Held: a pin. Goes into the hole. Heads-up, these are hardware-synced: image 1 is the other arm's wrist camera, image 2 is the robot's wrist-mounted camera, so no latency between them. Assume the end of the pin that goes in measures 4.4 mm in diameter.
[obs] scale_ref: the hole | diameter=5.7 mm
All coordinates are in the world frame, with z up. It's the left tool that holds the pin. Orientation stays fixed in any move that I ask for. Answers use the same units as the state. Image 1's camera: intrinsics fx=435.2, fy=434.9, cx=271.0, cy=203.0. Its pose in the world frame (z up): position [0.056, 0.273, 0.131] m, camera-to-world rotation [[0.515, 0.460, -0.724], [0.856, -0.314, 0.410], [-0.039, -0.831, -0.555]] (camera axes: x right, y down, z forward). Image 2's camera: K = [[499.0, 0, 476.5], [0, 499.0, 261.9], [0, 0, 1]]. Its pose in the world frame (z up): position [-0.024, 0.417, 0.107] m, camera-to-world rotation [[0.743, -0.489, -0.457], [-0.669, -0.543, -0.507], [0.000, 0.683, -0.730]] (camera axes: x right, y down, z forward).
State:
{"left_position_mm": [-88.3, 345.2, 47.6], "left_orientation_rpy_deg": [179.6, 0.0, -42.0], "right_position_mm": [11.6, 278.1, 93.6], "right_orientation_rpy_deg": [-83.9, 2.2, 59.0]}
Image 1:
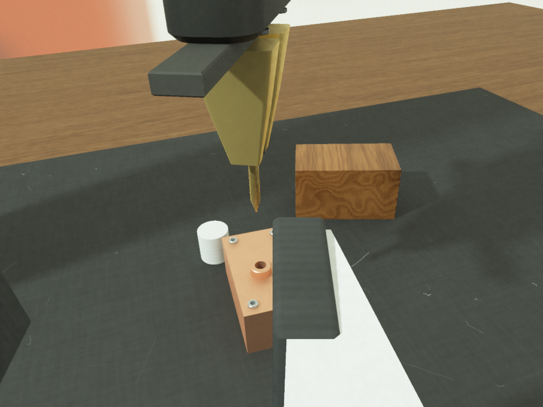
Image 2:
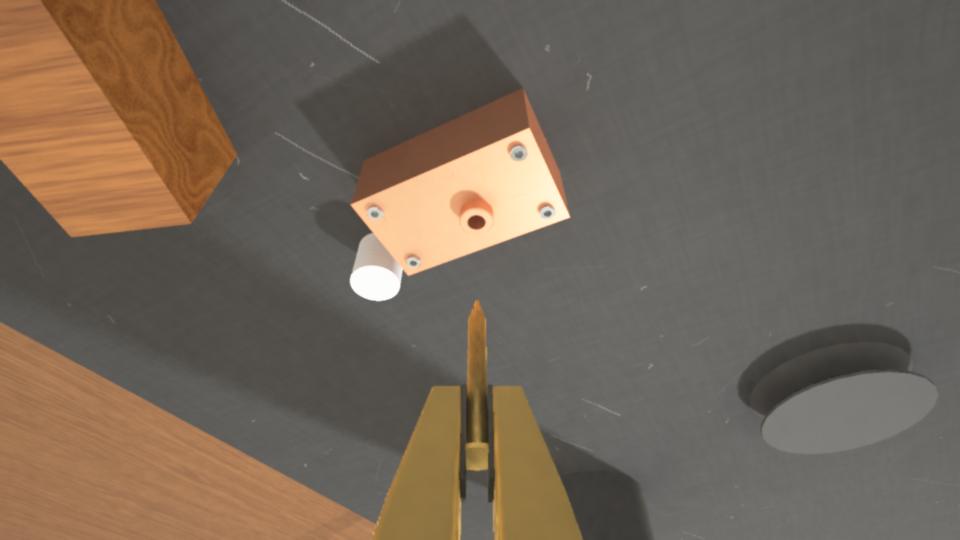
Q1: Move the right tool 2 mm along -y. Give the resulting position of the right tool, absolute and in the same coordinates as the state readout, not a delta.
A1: [11.6, 276.1, 93.6]
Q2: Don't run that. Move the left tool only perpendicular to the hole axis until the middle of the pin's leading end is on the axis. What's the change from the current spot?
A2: [0.0, 0.3, 0.0]
